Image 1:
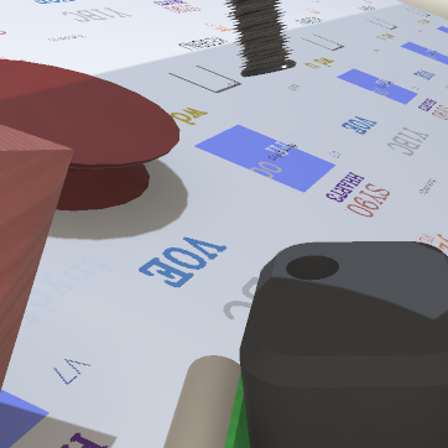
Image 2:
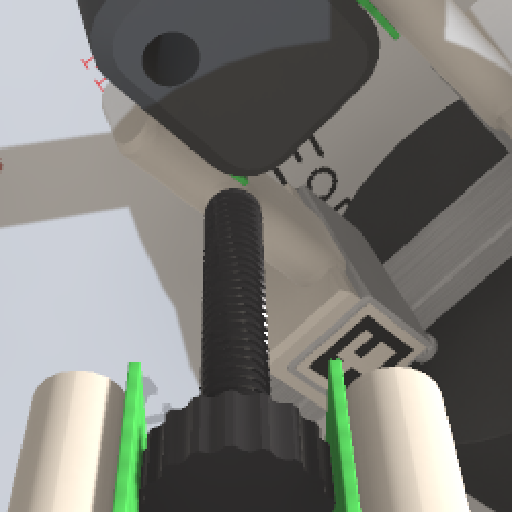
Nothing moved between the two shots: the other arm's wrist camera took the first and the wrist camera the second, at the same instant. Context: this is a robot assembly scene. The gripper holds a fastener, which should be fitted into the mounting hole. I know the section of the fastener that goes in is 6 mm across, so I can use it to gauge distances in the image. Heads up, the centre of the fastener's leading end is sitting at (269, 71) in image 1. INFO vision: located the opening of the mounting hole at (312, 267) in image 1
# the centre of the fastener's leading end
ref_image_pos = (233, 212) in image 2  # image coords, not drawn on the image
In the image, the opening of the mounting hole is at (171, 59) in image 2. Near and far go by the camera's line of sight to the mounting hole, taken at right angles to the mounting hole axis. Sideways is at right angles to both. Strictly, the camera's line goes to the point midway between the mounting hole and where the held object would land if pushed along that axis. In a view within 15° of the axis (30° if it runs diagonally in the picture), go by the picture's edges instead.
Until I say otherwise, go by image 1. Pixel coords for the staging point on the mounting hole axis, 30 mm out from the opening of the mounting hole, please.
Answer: (299, 15)
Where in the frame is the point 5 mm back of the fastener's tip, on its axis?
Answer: (257, 19)
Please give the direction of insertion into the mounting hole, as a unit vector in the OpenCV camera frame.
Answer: [0.02, 0.87, 0.50]
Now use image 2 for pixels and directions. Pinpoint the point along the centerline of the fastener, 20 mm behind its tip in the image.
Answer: (234, 332)
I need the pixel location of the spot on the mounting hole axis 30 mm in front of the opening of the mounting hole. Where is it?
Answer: (223, 181)
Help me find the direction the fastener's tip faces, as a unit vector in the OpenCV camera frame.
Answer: [0.03, -0.58, 0.81]
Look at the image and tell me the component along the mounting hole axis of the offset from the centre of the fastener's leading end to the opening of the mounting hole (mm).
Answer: 25.5
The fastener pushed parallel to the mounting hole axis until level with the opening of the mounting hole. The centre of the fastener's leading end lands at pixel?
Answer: (188, 106)
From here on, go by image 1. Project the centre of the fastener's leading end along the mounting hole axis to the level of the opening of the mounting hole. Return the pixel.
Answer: (285, 289)
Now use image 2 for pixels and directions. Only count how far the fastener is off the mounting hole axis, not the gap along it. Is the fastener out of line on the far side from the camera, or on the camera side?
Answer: On the far side from the camera, 6.5 mm.
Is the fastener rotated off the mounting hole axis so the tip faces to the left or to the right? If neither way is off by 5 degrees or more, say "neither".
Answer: Right
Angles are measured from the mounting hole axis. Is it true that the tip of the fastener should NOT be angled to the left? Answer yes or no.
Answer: no
